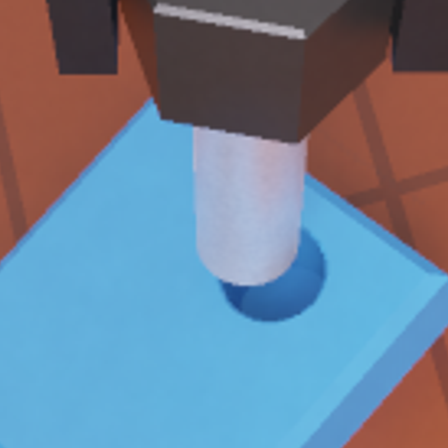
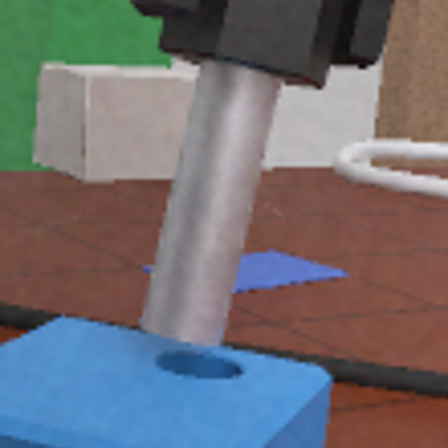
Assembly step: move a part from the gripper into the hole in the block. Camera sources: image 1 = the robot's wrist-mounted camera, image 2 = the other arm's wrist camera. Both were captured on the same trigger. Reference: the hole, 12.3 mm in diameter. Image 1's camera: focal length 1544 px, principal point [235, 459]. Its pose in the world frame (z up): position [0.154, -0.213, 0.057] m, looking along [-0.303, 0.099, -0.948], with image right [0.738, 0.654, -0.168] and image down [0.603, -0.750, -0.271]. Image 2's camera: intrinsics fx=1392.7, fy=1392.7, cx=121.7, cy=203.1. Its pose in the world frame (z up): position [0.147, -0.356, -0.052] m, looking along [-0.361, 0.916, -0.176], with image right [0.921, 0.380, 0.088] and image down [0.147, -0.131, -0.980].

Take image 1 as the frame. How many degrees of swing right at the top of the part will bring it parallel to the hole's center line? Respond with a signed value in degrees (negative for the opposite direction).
-11
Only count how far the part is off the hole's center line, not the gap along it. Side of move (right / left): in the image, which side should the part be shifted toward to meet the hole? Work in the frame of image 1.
Right
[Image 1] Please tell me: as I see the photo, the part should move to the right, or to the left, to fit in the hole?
To the right
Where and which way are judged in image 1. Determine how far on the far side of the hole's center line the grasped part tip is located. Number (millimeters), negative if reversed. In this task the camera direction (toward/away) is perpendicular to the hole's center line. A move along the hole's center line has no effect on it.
3
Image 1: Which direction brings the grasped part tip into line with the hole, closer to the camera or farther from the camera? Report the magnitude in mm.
Closer, 3 mm
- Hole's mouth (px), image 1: [272, 270]
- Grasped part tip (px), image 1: [247, 240]
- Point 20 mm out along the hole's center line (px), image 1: [244, 195]
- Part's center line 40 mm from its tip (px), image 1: [253, 23]
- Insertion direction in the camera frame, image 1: [0.17, 0.27, 0.95]
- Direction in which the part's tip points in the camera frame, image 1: [-0.01, 0.35, 0.94]
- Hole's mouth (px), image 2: [199, 364]
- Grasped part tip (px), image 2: [180, 335]
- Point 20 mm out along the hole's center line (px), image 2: [214, 224]
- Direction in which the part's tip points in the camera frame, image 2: [-0.22, 0.97, 0.04]
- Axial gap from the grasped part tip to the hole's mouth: 4 mm
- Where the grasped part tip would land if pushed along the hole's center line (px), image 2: [177, 359]
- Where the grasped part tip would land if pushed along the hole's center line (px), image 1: [252, 252]
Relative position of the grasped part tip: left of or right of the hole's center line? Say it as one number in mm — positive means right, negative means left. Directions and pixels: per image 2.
-3
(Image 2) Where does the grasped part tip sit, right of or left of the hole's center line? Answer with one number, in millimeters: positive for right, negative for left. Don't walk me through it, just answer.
-3
